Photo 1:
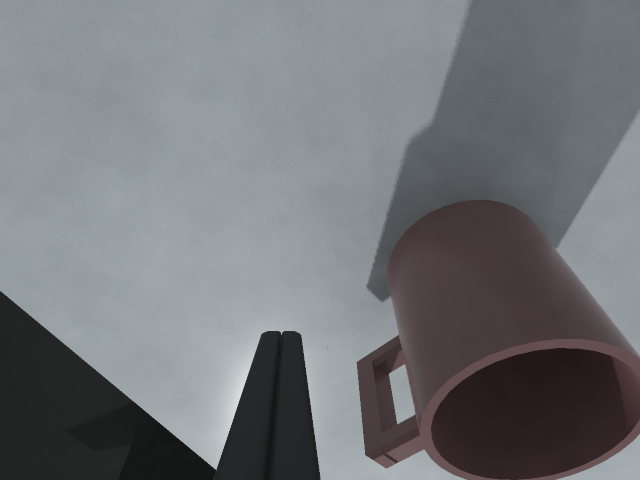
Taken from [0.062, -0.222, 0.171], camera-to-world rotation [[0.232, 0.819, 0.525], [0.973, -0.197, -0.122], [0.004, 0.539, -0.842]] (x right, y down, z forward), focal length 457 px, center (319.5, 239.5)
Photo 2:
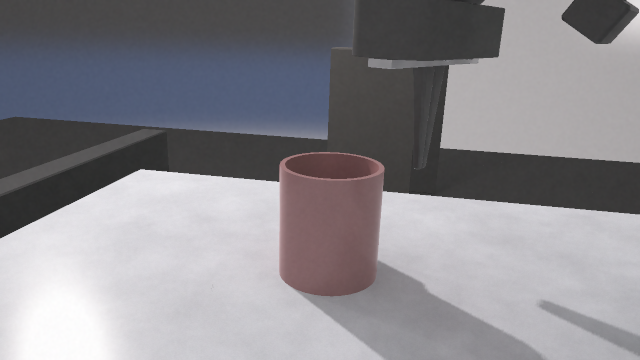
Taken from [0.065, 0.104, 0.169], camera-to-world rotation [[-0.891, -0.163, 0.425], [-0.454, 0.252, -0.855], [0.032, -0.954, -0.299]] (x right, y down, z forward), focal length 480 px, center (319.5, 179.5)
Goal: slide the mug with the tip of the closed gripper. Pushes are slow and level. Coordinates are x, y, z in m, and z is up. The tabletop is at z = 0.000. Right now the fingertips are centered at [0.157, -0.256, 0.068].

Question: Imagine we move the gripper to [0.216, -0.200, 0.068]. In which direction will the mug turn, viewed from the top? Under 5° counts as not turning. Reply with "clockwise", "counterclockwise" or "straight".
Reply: counterclockwise

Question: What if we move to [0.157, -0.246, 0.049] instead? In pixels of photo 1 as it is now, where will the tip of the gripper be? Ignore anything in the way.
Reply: [314, 289]

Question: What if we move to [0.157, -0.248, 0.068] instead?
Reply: [306, 331]
